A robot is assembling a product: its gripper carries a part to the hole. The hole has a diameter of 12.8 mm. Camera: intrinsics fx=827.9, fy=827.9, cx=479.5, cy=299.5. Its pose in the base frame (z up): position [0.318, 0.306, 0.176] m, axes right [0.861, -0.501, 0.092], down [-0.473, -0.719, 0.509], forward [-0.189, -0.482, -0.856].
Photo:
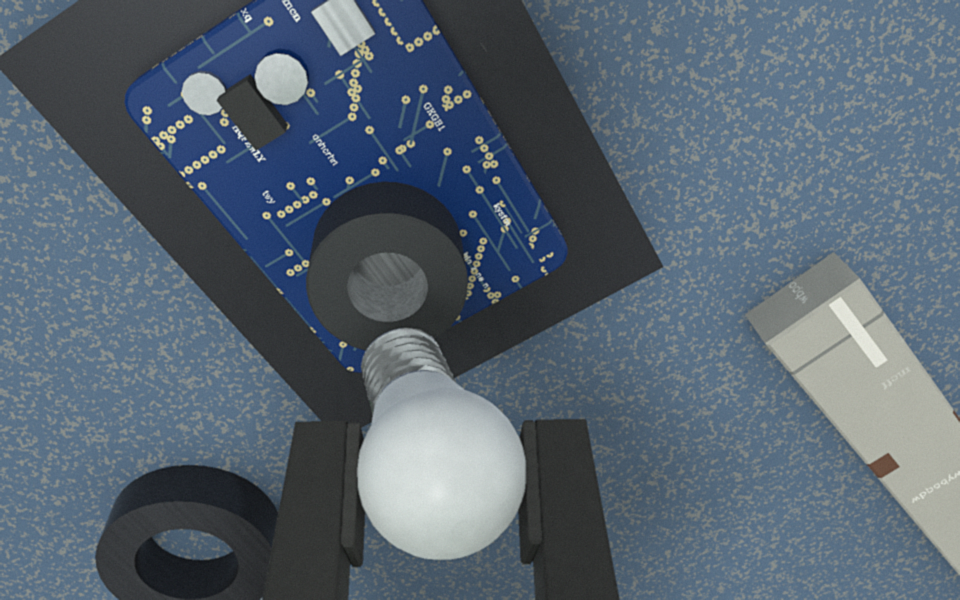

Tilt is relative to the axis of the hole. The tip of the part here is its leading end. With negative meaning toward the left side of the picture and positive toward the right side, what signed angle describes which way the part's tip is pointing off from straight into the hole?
-11°
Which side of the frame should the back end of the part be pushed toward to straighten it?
Left
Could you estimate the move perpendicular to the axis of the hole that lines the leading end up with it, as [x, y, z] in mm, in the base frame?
[-0.6, 2.6, 0.0]
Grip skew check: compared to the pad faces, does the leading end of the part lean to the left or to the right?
Left
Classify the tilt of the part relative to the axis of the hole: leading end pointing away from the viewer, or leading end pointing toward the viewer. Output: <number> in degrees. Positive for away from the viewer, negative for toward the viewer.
3
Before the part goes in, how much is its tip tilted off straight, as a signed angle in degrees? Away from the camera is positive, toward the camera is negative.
+3°
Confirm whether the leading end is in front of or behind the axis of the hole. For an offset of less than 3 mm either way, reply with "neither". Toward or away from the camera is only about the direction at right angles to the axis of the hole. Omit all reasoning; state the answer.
neither
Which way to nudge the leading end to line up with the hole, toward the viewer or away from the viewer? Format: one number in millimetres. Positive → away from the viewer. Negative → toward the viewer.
-1.8
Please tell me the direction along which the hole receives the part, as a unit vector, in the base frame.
[0.00, 0.00, -1.00]
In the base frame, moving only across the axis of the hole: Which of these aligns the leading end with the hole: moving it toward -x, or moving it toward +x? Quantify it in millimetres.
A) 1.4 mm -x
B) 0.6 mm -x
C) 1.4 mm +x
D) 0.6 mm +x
B
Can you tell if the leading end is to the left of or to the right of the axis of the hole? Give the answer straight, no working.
Right
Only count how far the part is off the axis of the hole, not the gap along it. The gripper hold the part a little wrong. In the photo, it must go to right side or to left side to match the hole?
Left side
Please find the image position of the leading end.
(400,361)
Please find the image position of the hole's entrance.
(387,288)
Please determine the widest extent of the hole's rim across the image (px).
80
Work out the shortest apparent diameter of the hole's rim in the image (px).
68
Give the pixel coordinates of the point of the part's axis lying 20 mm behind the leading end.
(432,446)
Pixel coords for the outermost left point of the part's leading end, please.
(361,366)
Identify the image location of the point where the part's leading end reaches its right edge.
(439,357)
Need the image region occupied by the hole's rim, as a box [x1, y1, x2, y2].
[347, 252, 427, 321]
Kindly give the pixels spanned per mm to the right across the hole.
6.2
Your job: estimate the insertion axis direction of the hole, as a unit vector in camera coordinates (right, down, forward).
[-0.09, -0.51, 0.86]
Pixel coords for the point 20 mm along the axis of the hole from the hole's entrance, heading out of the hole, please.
(387,358)
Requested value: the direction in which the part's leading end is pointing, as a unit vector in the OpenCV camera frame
[-0.28, -0.46, 0.84]
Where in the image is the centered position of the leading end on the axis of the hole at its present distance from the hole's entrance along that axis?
(387,351)
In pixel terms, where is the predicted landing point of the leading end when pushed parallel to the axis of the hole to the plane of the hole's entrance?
(399,297)
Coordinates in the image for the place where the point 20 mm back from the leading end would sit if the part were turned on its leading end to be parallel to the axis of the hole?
(402,455)
